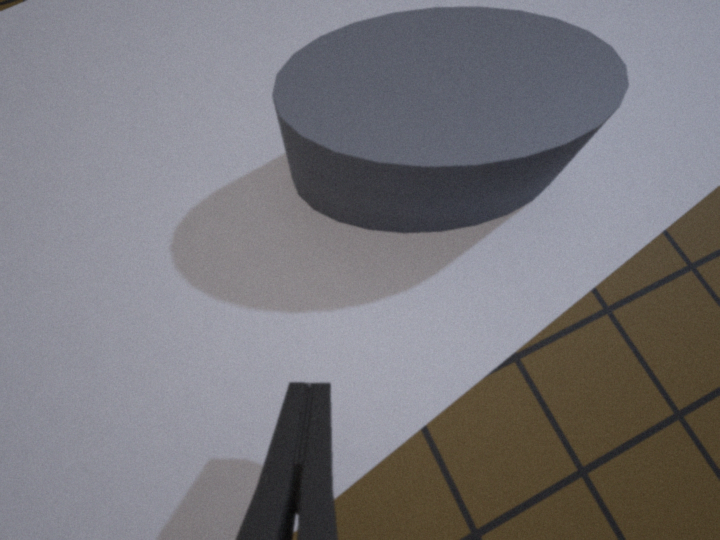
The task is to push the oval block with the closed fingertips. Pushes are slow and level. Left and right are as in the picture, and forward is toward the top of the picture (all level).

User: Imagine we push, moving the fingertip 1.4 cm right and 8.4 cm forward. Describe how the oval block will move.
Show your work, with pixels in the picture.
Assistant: The push goes from (310, 406) to (360, 144).
In the picture, it goes mostly up.
The center of mass is at (438, 128).
The push's line passes left of the center of mass.
Pushing up, left of the center of mass, turns it clockwise.
Answer: It slides, and turns clockwise by about 20° (seen from above).
